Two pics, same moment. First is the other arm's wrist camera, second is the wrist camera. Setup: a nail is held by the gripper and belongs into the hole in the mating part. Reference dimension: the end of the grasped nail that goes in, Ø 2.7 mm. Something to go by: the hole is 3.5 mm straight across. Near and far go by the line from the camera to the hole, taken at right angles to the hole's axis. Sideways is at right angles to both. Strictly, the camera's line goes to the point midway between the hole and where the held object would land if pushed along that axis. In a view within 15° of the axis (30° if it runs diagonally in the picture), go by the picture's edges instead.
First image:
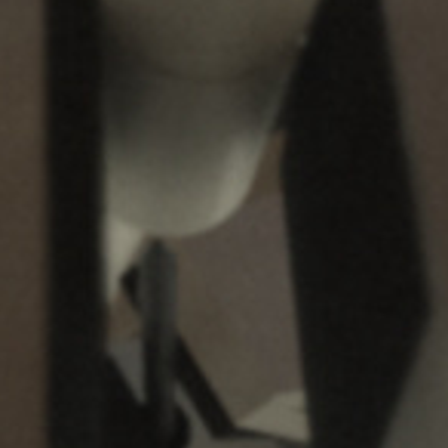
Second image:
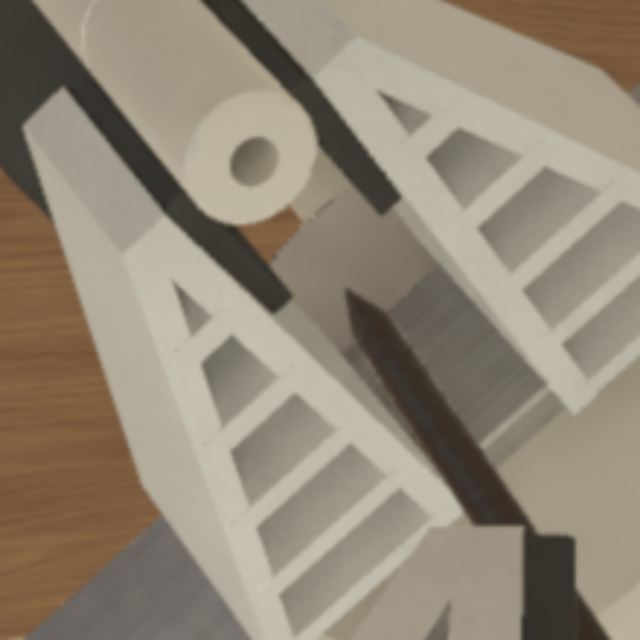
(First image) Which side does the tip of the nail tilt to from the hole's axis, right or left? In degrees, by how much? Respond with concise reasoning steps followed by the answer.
Tip at (157, 241)
50 mm back along its center line: (159, 423)
If it were straight, that would be at (112, 425)
The difference has a component of 45.9 px right
At about 11.26 px/mm, that's 45.9 / 11.26 = 4.1 mm
Its tail end leans asin(4.1 / 50) = 5° that way, so its tip points left
Answer: left, 5°
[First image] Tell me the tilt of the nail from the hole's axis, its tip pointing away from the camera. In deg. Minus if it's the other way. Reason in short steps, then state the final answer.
Tip at (157, 241)
50 mm back along its center line: (159, 423)
If it were straight, that would be at (112, 425)
The difference has a component of 13.4 px away from the camera
At about 11.15 px/mm, that's 13.4 / 11.15 = 1.2 mm
Its tail end leans asin(1.2 / 50) = 1° that way, so its tip points toward the camera
Answer: -1
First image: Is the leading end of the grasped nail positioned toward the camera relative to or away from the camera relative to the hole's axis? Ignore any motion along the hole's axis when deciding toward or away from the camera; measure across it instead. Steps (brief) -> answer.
Tip at (157, 241), hole at (166, 156)
Gap along the axis ≈ 16.0 mm
Pushed straight in, it lands at (181, 141)
Its miss has a component of 17.8 px away from the camera
Scale that way ≈ 17.51 px/mm
Offset = 17.8 / 17.51 = 1.0 mm
Answer: away
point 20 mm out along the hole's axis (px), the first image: (139, 274)
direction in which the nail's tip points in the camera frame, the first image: [-0.07, -0.42, -0.91]
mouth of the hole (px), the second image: (254, 162)
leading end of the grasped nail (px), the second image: (347, 290)
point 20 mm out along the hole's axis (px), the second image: (396, 324)
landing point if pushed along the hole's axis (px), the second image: (237, 163)
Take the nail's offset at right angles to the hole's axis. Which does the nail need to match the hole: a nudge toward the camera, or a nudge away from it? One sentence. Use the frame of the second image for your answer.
It needs a nudge away from the camera.
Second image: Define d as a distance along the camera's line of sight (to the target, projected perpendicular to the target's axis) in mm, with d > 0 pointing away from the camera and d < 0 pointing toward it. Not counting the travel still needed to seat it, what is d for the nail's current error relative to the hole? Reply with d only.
-0.8
